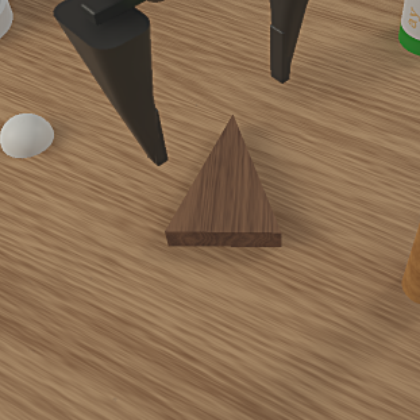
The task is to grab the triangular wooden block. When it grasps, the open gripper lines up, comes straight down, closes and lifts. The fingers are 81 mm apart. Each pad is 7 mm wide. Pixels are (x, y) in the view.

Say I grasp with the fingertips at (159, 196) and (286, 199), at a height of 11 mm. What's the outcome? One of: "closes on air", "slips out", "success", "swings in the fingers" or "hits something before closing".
success
